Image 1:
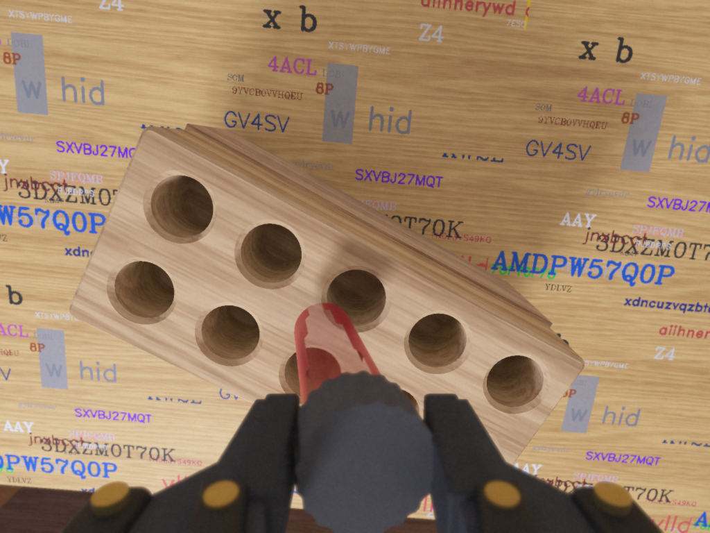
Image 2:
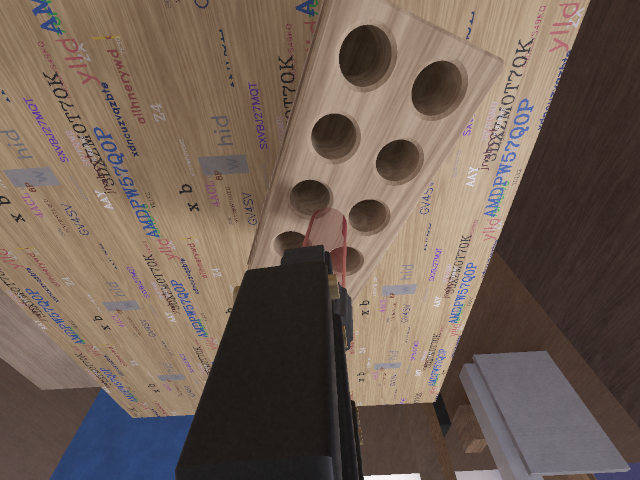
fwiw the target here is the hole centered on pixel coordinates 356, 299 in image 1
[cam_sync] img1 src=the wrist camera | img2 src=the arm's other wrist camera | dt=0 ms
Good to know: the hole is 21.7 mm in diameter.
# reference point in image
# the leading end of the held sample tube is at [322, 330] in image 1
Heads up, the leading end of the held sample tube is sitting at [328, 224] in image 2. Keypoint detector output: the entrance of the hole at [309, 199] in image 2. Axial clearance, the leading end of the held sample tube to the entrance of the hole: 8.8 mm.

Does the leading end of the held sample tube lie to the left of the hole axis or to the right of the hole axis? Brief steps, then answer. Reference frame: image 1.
Tip at [322, 330], hole at [356, 299]
Gap along the axis ≈ 8.8 mm
Pushed straight in, it lands at [325, 320]
Its miss has a component of 27.8 px left
Scale that way ≈ 2.76 px/mm
Offset = 27.8 / 2.76 = 10.1 mm
So: Left
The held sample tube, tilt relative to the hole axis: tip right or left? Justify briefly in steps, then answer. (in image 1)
Tip at [322, 330]
50 mm back along its center line: [343, 393]
If it were straight, that would be at [303, 413]
The difference has a component of 36.3 px right
At about 4.25 px/mm, that's 36.3 / 4.25 = 8.5 mm
Its tail end leans asin(8.5 / 50) = 10° that way, so its tip points left
So: Left
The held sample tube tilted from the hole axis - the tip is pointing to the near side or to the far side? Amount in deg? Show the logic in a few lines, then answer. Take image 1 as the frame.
Tip at [322, 330]
50 mm back along its center line: [343, 393]
If it were straight, that would be at [303, 413]
The difference has a component of 22.3 px to the near side
At about 3.8 px/mm, that's 22.3 / 3.8 = 5.9 mm
Its tail end leans asin(5.9 / 50) = 7° that way, so its tip points to the far side
So: 7° to the far side
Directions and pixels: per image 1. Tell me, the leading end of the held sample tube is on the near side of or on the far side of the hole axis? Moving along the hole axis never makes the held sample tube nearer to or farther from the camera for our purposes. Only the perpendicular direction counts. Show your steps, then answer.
Image 1: tip at [322, 330], hole at [356, 299]
Image 2: tip at [328, 224], hole at [309, 199]
Let g be the gap along the axis, d the offset away from image 1's camera, and s the offset to the right in image 1
s ≈ -10.0 mm
In image 1 it looks 11.0 mm out along the axis: 0.32 g + 0.94 d + 0.09 s = 11.0
In image 2 it looks 12.8 mm out along the axis: 0.48 g - 0.02 d - 0.88 s = 12.8
Solving: g = 8.7 mm, d = 9.7 mm
So: Far side
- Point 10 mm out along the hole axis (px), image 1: [355, 309]
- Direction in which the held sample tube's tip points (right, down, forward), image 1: [-0.18, -0.14, 0.97]
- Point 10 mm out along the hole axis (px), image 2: [309, 209]
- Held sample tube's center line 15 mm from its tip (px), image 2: [326, 236]
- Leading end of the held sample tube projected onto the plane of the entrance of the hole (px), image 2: [327, 215]
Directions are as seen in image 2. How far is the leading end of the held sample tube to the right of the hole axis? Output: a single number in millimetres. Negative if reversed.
+9.2
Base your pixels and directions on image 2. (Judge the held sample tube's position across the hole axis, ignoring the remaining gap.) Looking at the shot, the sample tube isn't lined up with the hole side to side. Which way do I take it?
Left
